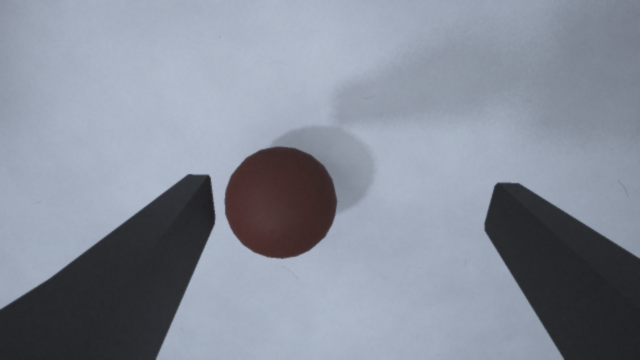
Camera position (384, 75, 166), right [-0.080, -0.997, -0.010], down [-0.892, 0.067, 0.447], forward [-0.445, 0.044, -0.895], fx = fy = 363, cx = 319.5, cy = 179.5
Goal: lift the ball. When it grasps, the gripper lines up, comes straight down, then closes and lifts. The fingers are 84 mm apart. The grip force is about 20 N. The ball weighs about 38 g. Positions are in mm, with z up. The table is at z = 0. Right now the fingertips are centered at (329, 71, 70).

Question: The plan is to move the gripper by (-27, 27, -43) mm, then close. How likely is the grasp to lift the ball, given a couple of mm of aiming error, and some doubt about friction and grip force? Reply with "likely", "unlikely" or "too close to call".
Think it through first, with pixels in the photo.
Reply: Open fingertips: (192, 207) and (380, 212)
Their height above the table: 27 mm
Way in: clear.
The fingers overlap it by 23 mm from their tips.
Width at the pads: 49 mm
Once gripped, the pads press on it about 10° from head-on.
Weight: about 38 g
Center of mass: (281, 201), 3 mm horizontally from the middle of where it's gripped
The pads can hold that.
Answer: likely

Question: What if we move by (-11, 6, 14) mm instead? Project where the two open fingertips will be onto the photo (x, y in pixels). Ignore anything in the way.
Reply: (185, 258) and (482, 265)

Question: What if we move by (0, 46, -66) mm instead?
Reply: (154, 135) and (332, 140)

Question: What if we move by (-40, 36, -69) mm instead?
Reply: (198, 204) and (357, 208)

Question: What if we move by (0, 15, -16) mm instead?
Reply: (183, 178) and (427, 184)

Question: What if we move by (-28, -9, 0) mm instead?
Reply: (258, 268) and (506, 275)

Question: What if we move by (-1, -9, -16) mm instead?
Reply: (253, 175) and (498, 182)

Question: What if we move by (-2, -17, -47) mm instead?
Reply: (284, 143) and (483, 148)
